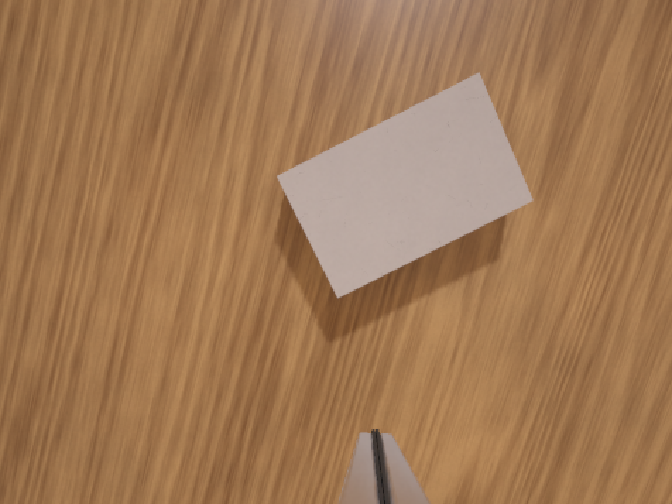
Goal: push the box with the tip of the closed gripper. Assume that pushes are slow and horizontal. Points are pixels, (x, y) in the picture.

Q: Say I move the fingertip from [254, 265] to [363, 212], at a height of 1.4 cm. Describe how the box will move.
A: It slides along with almost no turn.
